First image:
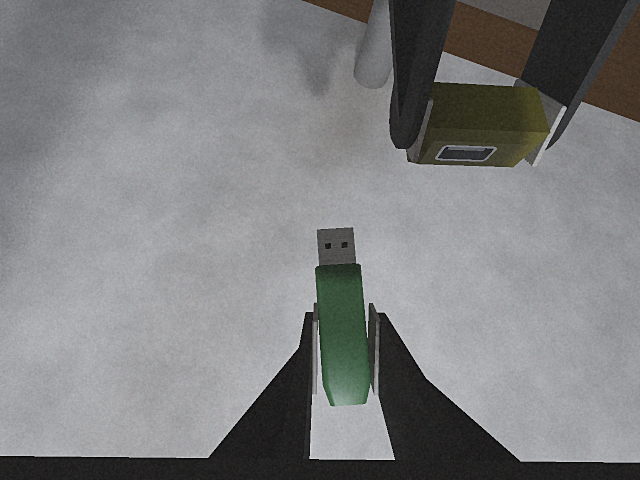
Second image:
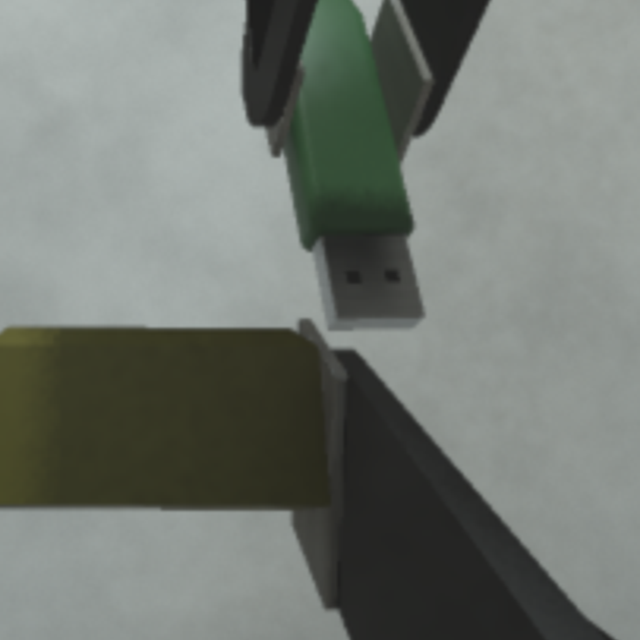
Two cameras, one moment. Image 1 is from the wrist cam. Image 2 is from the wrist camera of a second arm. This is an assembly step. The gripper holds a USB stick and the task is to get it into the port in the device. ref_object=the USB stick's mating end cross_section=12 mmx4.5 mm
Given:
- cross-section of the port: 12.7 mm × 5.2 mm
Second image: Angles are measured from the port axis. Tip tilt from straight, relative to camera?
9° toward the camera.

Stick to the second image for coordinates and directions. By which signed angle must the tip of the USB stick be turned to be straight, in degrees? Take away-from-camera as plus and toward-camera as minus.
+9°

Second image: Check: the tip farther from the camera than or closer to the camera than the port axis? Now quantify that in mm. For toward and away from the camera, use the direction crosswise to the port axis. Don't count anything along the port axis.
Farther, 39.3 mm

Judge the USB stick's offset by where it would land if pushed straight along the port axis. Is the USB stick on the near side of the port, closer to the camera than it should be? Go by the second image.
No

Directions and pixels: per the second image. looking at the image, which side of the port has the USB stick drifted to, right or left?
right

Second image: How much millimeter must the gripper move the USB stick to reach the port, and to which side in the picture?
22.0 mm to the left

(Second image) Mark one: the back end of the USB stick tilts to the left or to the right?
left

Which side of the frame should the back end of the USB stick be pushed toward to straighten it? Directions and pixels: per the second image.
Right

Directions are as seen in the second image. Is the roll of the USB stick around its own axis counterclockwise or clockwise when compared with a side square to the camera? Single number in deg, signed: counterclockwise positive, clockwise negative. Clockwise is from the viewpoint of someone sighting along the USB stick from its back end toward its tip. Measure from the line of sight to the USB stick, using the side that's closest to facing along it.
22

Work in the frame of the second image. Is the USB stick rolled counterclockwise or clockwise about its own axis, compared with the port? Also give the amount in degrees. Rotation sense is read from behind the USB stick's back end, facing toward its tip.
Counterclockwise, 5 degrees
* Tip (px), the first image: x=334, y=229
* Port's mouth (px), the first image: x=465, y=153
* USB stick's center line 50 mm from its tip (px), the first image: x=346, y=388
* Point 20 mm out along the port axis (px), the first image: x=479, y=226
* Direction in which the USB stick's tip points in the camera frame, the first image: [-0.07, -0.98, 0.16]
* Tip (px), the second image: x=376, y=324
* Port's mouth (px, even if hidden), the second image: x=178, y=335
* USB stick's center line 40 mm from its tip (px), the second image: x=321, y=69
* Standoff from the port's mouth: 7.6 mm
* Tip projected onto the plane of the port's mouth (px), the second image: x=382, y=384
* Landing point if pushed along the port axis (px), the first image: x=333, y=208

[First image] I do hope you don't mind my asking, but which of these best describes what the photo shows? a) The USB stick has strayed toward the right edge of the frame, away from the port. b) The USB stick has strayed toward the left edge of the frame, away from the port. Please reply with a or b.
b

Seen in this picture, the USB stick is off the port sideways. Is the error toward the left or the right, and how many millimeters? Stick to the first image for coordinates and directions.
Toward the left, 38.7 mm
